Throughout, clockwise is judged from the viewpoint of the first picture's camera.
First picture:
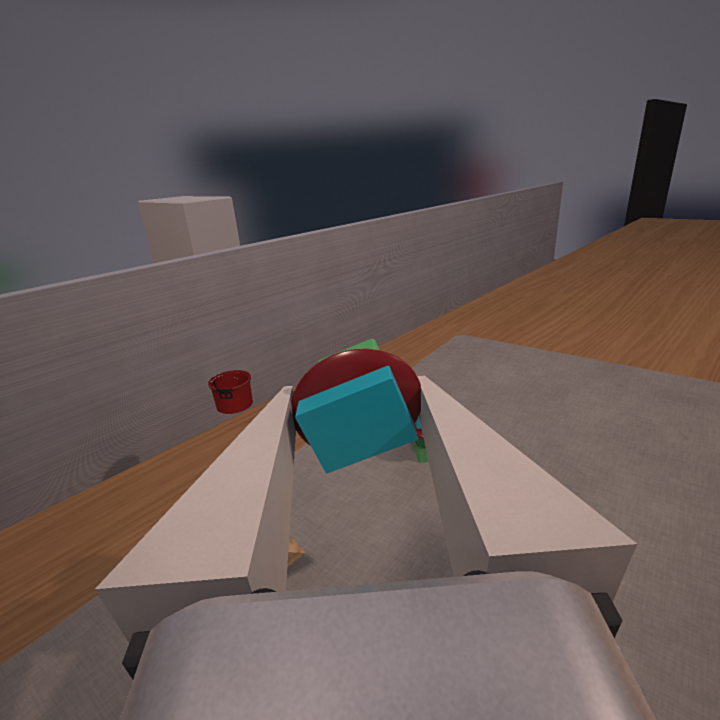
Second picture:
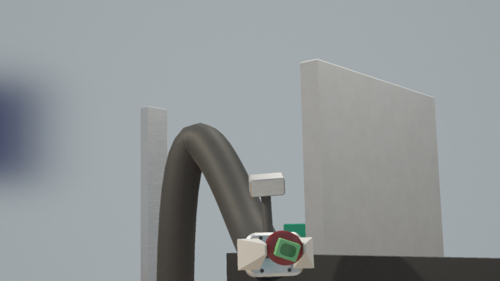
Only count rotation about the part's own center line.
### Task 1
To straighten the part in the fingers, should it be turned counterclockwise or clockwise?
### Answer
Clockwise
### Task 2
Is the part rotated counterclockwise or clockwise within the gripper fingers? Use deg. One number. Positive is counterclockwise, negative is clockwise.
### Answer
19
